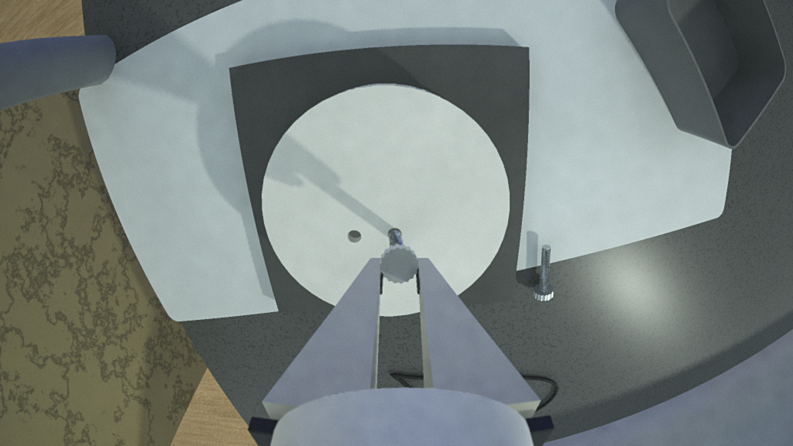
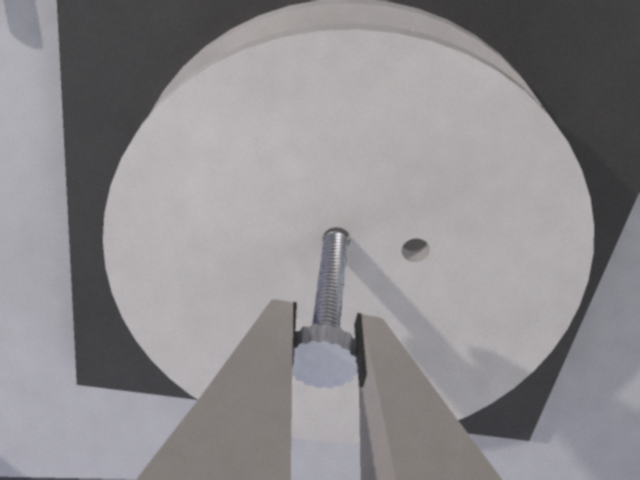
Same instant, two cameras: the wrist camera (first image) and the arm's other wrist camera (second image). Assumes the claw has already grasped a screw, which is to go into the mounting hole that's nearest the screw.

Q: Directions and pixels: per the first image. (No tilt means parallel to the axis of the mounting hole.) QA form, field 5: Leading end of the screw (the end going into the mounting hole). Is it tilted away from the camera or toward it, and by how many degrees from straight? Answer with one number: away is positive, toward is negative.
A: 10°
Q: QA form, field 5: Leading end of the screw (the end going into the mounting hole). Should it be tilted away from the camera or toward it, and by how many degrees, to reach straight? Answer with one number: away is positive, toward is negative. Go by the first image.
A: -10°
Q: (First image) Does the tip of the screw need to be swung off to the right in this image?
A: Yes.
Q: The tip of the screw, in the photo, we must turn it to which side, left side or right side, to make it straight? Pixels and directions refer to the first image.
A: right
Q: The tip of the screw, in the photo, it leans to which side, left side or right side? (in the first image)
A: left
